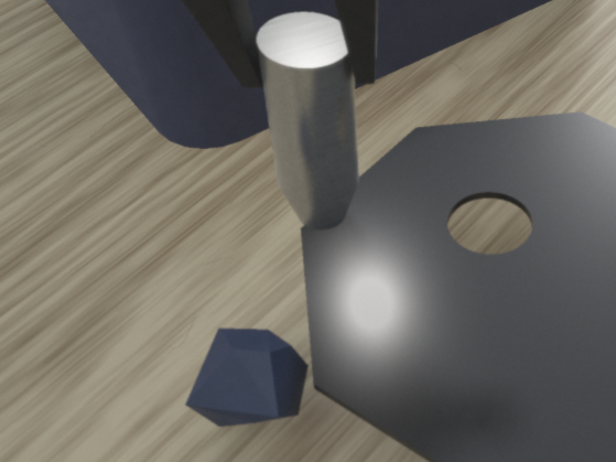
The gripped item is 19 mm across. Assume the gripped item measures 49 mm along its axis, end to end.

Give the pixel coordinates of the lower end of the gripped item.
[321, 213]

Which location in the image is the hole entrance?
[490, 222]

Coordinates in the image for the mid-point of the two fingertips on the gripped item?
[310, 79]

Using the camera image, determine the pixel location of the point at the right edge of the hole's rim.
[532, 219]

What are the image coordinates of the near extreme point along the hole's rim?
[495, 254]

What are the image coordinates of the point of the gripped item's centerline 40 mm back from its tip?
[308, 74]

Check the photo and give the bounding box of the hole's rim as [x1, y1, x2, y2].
[447, 192, 532, 254]

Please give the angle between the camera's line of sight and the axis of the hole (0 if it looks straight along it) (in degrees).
43.8°

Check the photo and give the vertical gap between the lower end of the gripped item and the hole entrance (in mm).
1 mm

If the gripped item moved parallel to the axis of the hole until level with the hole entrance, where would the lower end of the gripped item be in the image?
[322, 214]

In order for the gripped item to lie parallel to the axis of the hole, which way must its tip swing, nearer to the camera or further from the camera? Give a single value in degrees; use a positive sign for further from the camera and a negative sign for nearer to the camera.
+1.5

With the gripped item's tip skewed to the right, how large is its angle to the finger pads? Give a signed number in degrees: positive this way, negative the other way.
-6.9

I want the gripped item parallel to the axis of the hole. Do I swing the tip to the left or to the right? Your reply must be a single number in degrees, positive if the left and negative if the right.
-3.6

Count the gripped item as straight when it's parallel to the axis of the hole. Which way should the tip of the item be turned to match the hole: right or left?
Right

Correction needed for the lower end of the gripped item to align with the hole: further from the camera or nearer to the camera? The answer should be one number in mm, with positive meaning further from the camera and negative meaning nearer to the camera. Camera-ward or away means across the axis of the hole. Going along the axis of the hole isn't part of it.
-6

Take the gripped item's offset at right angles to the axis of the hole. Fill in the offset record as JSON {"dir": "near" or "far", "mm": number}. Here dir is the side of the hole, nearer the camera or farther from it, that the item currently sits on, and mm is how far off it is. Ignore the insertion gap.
{"dir": "far", "mm": 6}
